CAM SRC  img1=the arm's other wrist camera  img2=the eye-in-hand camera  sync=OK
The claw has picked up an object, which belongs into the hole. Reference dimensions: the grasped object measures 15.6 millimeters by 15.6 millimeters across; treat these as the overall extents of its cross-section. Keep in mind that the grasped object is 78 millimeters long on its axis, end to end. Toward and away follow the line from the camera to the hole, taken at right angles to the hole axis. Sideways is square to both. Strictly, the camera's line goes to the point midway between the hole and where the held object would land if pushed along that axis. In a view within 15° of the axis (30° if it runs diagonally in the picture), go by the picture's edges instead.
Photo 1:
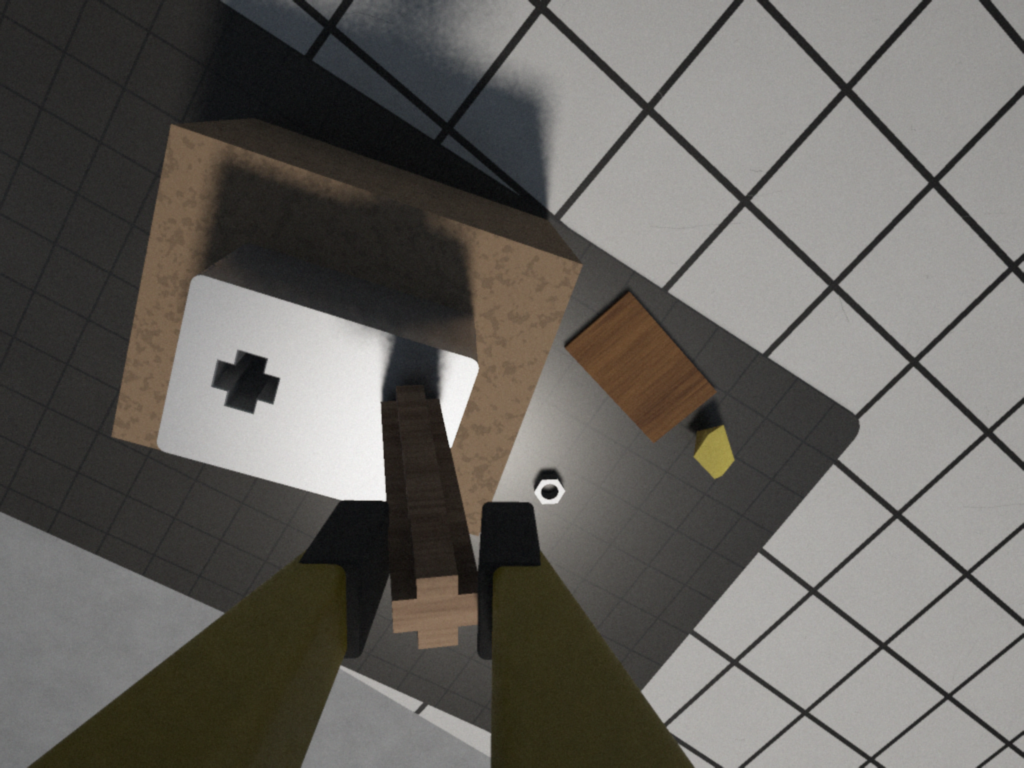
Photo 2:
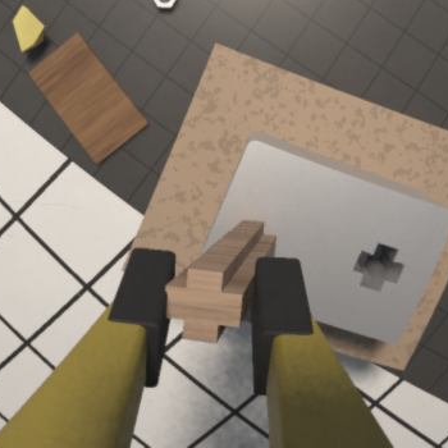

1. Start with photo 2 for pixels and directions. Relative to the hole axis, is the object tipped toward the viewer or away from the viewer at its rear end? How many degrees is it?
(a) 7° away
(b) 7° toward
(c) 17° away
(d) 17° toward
b

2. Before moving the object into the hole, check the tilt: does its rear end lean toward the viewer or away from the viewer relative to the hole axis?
Toward

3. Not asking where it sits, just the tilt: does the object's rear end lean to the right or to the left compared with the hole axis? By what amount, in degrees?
Left, 5°

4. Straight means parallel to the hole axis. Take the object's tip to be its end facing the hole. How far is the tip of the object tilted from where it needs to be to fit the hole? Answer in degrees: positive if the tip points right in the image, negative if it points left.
+5°

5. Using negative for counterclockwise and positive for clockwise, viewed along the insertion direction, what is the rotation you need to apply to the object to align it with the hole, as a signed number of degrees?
+18°

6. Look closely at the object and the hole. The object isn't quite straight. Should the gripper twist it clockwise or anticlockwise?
clockwise

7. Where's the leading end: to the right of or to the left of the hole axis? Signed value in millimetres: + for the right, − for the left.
-36.9

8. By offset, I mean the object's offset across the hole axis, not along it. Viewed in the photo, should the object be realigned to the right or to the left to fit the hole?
Right

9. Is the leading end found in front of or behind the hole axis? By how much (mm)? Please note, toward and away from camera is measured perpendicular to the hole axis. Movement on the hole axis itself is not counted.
In front, 23.1 mm

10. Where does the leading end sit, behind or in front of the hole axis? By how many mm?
In front, 23.1 mm
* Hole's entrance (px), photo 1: (245, 382)
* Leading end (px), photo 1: (410, 412)
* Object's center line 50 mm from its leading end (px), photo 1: (425, 520)
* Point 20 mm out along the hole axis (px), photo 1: (223, 411)
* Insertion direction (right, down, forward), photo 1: [-0.05, -0.35, 0.94]
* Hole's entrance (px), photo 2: (379, 268)
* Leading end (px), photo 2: (251, 243)
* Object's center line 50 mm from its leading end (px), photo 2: (225, 277)
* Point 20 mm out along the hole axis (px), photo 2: (391, 286)
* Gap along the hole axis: 2.3 mm
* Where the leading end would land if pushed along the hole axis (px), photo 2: (251, 242)
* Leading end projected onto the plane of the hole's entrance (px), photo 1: (410, 408)

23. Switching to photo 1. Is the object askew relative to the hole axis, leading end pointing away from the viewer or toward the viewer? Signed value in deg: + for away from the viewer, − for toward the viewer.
-1

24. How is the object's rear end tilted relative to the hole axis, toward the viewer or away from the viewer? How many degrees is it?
Away, 1°
